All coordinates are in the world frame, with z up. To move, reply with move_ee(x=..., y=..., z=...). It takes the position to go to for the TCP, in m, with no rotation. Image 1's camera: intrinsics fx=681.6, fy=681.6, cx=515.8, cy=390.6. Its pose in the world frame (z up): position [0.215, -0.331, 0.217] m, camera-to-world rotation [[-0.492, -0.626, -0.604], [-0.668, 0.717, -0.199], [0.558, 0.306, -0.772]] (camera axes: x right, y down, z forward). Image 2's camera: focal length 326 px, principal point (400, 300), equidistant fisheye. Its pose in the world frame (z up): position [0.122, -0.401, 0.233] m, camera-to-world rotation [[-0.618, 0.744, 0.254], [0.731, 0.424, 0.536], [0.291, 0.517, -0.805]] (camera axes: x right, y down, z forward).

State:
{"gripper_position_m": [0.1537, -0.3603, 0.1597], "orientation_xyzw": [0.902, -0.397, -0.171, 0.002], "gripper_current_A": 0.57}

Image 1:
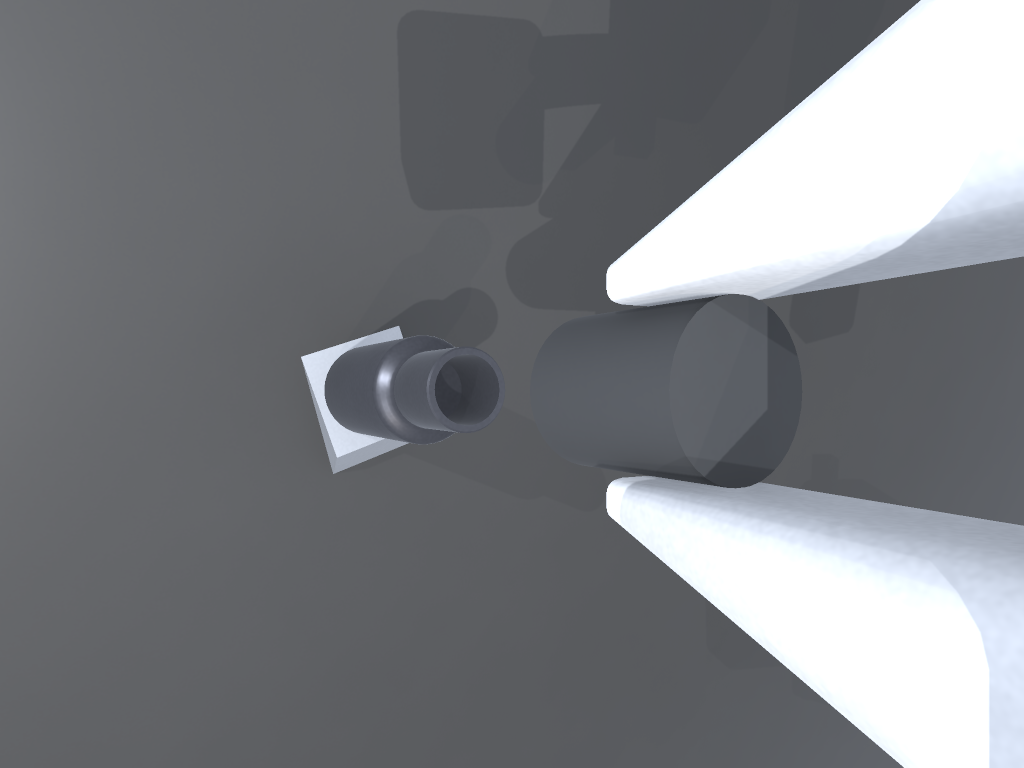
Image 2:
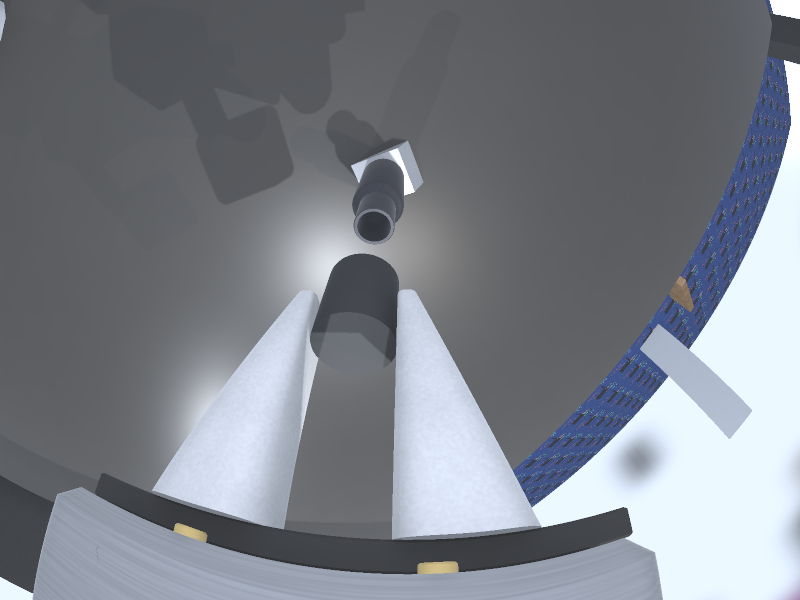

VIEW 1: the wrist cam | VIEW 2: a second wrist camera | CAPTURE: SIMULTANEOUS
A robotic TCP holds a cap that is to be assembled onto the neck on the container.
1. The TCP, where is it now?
[0.1537, -0.3603, 0.1597]
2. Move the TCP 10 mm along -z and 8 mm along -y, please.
move_ee(x=0.1537, y=-0.3683, z=0.1497)
